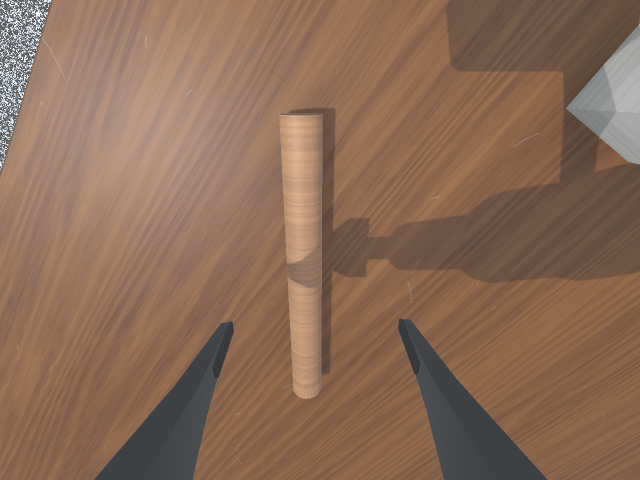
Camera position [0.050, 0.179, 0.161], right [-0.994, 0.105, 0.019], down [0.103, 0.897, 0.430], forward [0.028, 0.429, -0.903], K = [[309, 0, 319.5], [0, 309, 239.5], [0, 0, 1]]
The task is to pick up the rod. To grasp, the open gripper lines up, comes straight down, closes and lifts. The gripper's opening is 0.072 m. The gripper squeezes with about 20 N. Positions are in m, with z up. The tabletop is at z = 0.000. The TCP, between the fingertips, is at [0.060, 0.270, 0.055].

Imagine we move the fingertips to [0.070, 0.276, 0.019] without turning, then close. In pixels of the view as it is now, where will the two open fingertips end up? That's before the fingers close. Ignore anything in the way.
[231, 291] and [362, 289]

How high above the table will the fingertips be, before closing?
0.019 m

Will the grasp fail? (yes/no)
yes
